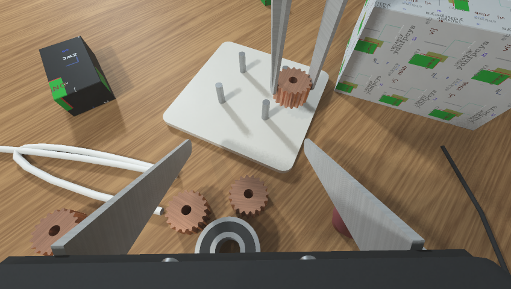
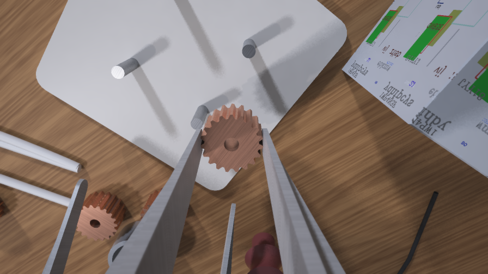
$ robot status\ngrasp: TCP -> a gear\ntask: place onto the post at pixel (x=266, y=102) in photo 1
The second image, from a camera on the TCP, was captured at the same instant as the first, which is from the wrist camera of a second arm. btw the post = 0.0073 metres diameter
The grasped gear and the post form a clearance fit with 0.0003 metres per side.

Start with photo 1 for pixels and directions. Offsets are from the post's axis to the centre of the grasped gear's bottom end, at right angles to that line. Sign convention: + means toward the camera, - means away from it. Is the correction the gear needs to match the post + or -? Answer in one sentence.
The correction is +.
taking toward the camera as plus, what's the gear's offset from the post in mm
-6.3 mm
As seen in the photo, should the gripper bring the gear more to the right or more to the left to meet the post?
It should bring it more to the left.
